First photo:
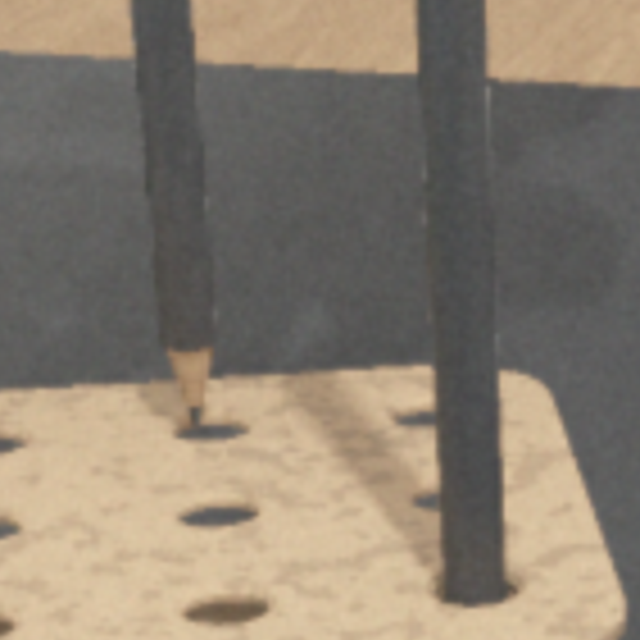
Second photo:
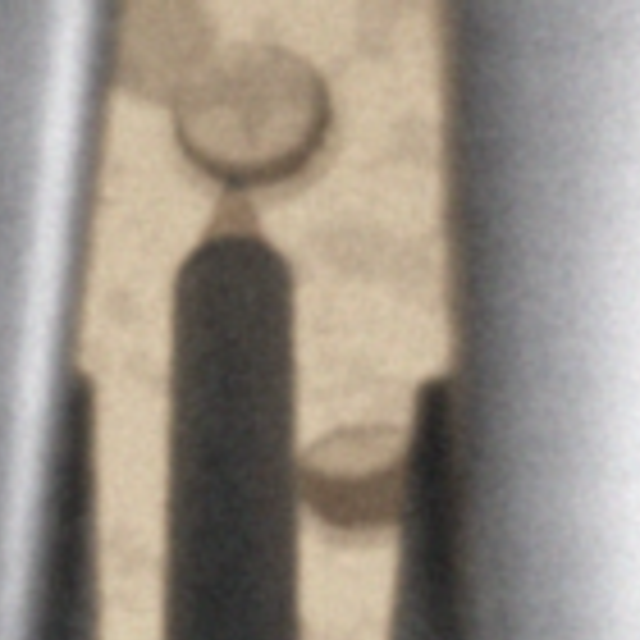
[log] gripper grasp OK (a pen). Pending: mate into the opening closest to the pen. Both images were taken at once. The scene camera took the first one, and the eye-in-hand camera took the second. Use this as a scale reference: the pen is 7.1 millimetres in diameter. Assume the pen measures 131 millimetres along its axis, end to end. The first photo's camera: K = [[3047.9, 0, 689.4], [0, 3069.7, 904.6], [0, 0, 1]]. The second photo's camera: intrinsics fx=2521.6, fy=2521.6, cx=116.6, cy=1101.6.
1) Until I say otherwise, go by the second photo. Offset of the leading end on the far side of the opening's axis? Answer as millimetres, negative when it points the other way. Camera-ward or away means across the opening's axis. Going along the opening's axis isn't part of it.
2.8
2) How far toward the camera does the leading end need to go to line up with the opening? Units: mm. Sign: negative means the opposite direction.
2.8
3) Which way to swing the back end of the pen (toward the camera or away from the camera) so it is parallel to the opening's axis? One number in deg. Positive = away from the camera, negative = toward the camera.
-0.3
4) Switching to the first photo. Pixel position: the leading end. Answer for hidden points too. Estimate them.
[196, 424]
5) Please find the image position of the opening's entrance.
[210, 425]
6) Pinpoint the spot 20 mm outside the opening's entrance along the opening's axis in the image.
[197, 268]
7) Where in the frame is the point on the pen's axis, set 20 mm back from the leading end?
[183, 265]
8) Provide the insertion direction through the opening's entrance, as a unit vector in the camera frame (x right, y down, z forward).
[0.00, 0.87, 0.49]
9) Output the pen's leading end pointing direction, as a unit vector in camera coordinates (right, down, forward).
[0.00, 0.87, 0.50]
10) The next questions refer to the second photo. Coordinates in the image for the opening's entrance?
[251, 124]
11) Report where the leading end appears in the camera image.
[234, 180]
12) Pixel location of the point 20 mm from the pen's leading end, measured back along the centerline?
[232, 395]
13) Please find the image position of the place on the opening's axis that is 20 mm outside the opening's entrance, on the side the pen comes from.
[249, 335]
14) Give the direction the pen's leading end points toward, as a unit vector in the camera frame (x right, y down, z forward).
[0.03, -0.80, 0.60]
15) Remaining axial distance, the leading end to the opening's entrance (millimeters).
1.2 mm
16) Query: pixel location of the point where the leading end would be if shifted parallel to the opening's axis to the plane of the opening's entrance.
[234, 168]
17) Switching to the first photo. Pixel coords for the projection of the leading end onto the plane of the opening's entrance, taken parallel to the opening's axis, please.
[197, 433]
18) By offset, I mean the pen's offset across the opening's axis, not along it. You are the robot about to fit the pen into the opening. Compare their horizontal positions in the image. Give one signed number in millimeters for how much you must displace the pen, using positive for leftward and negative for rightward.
-1.7 mm
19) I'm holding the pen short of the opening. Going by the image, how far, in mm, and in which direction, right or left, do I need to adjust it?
1.7 mm, right
